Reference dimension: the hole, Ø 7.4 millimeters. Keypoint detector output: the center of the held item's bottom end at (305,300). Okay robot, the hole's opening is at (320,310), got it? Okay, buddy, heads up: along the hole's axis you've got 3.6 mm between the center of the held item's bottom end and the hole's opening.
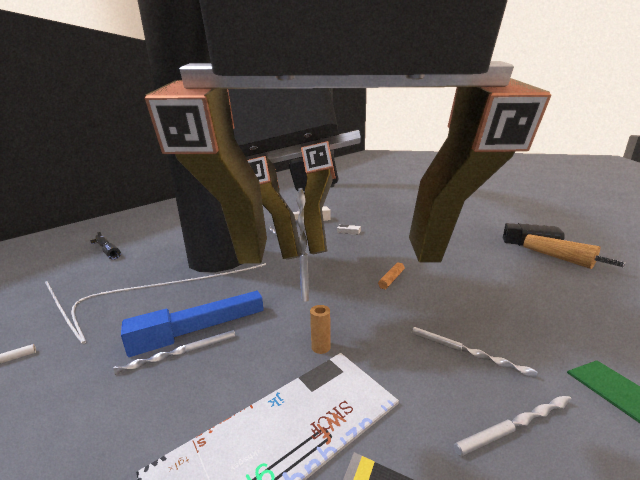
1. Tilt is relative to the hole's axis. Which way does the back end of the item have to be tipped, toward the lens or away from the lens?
Toward the lens
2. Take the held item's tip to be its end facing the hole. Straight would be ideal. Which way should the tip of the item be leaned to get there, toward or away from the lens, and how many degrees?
Away from the lens, 2°
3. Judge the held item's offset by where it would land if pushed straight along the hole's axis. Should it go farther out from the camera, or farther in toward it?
Farther in toward the camera, 7.4 mm.
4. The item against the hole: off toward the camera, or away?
away
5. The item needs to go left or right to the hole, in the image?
Right
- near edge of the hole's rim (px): (320,313)
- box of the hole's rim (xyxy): [314, 307, 325, 313]
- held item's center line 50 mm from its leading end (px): (302,229)
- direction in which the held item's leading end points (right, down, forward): [0.02, 0.94, 0.33]
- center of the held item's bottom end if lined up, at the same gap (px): (320,305)
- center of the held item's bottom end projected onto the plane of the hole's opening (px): (305,304)
